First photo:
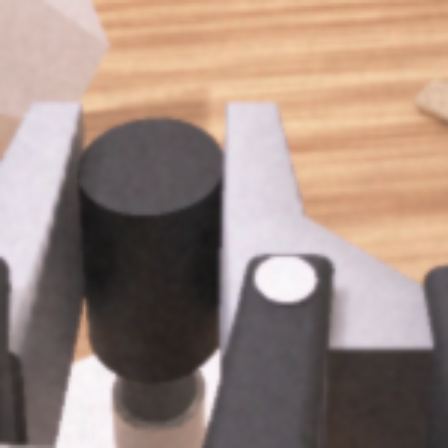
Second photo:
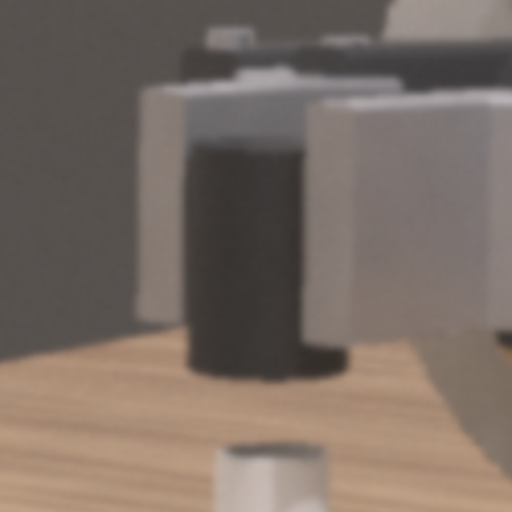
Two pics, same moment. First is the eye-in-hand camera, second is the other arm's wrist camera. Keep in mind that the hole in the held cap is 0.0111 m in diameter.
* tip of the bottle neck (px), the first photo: [158, 388]
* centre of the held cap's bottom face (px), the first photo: [157, 325]
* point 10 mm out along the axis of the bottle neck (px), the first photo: [156, 311]
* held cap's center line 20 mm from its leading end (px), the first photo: [151, 164]
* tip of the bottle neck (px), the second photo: [273, 450]
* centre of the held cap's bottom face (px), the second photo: [267, 370]
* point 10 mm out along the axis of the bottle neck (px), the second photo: [275, 338]
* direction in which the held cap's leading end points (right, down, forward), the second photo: [-0.03, 1.00, 0.04]
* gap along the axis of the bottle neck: 7.3 mm
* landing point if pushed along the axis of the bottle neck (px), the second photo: [266, 452]
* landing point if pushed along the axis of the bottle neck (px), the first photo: [159, 380]
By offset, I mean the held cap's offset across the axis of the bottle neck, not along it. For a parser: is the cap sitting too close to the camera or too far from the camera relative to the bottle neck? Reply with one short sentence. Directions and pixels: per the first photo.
It is too far from the camera.
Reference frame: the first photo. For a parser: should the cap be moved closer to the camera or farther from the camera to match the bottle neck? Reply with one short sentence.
It should be moved closer to the camera.
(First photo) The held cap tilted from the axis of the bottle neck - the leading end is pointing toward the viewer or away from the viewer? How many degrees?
away, 1°
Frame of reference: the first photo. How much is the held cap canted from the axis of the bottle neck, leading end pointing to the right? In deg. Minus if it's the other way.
0
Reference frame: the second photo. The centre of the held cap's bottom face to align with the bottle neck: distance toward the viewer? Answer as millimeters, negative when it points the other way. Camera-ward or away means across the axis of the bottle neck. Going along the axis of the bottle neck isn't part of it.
-0.7
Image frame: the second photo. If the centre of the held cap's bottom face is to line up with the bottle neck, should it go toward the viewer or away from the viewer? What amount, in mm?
away, 0.7 mm
